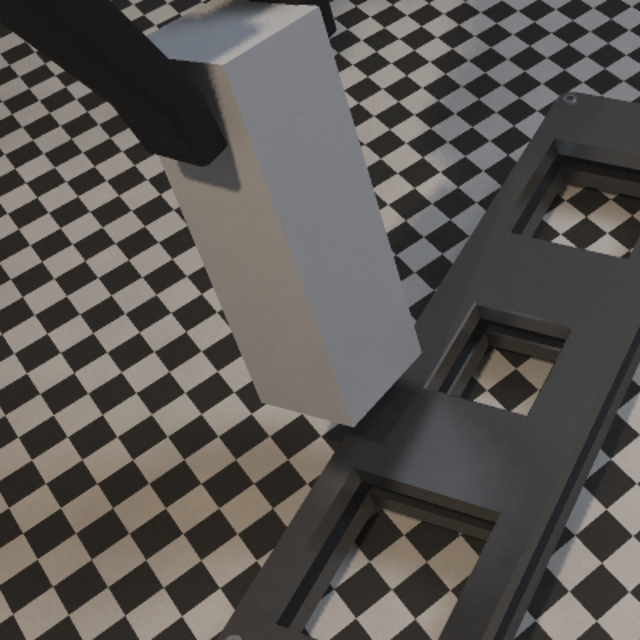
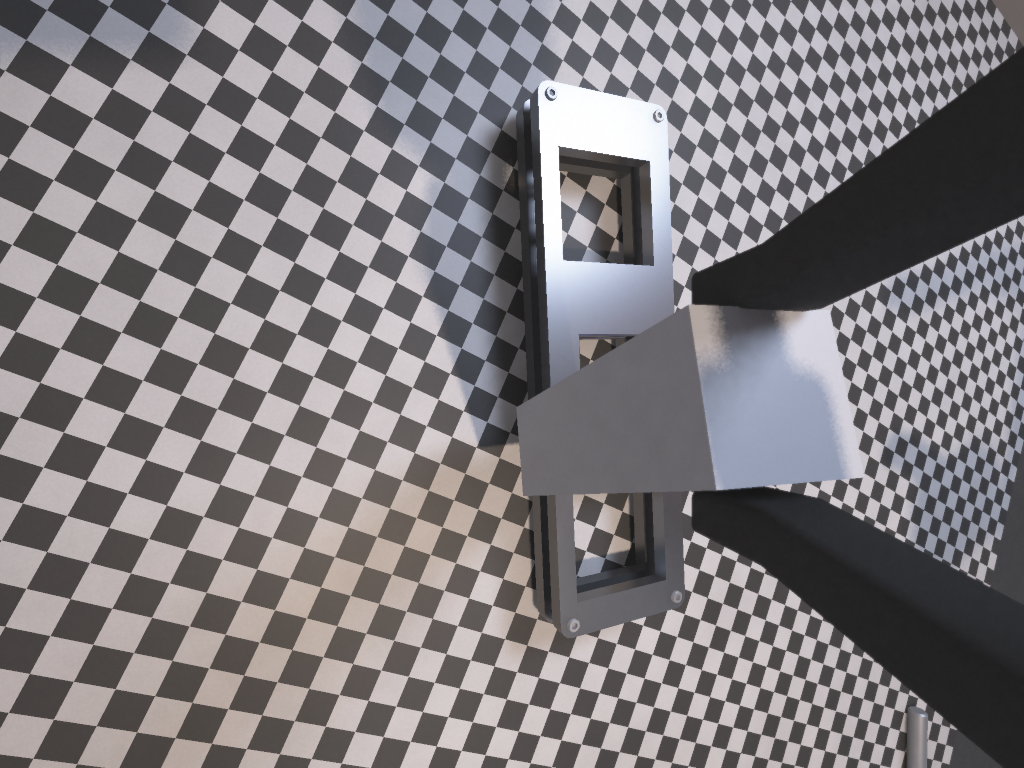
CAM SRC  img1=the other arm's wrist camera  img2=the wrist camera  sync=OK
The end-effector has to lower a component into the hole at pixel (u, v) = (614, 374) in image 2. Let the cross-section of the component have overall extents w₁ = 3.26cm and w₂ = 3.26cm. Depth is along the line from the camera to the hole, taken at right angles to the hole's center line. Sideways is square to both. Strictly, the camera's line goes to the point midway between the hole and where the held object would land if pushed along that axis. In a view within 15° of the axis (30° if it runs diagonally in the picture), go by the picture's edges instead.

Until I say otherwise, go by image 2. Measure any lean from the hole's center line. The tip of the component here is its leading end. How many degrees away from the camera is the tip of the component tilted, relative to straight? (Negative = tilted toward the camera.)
8.0°
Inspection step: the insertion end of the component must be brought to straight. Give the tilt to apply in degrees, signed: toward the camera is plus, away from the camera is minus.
8.0°
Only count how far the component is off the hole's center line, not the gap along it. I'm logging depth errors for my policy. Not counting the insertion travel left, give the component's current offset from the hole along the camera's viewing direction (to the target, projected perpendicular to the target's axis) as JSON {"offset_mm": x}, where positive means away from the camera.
{"offset_mm": -30.7}
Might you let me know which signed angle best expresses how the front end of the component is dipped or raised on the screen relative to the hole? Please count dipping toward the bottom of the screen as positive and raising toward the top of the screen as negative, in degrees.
+11.6°
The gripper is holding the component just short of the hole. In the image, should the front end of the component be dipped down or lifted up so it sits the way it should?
up
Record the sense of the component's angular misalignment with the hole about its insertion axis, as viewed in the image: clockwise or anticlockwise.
clockwise
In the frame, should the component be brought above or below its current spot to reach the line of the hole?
Above
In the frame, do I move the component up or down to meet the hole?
up
